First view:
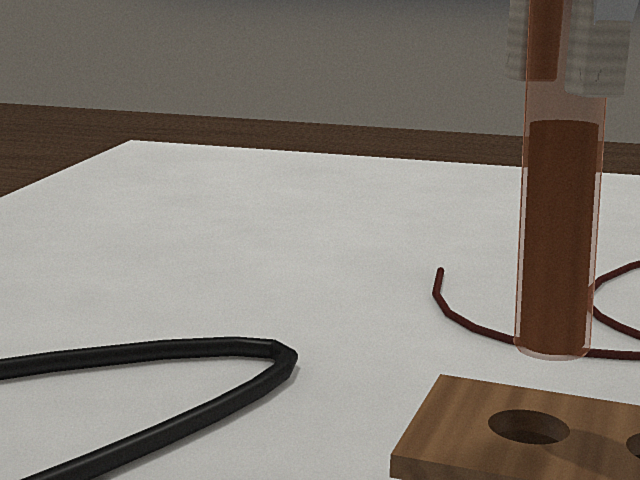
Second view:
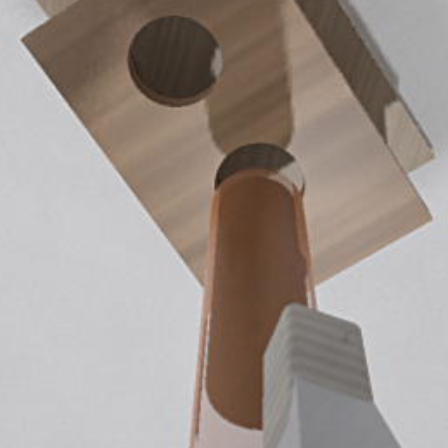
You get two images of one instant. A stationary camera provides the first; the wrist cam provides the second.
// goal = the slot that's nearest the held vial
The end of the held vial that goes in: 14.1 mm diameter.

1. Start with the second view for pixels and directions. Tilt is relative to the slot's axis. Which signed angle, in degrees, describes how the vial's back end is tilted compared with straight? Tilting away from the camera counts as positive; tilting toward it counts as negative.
+1.8°

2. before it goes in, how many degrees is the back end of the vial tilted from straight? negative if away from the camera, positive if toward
-1.8°

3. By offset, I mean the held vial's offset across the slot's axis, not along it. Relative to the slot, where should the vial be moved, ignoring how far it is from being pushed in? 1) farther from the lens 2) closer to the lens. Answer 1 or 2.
1

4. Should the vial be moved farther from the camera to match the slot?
Yes

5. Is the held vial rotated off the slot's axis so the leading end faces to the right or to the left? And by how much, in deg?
1.0 degrees left

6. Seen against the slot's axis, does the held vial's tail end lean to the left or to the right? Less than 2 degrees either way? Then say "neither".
neither
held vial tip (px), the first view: (551, 349)
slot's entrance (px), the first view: (528, 426)
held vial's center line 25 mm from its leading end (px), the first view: (558, 219)
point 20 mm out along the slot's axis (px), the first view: (537, 329)
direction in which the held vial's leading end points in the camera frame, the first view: [0.00, 0.97, 0.24]
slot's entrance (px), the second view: (259, 185)
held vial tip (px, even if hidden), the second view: (257, 207)
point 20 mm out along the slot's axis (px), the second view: (259, 237)
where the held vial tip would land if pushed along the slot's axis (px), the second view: (258, 166)
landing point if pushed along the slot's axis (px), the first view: (543, 432)
